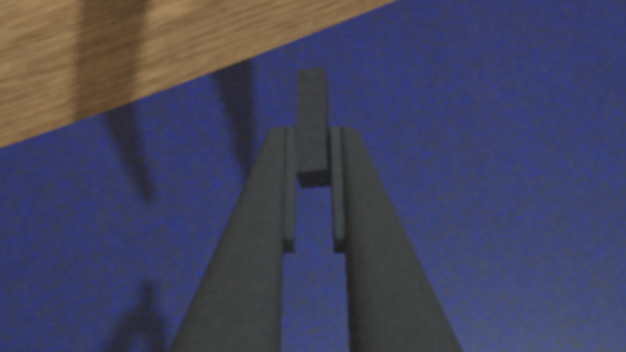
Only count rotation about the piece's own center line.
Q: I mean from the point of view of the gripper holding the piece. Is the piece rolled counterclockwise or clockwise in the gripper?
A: Counterclockwise
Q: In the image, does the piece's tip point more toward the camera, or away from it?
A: Away
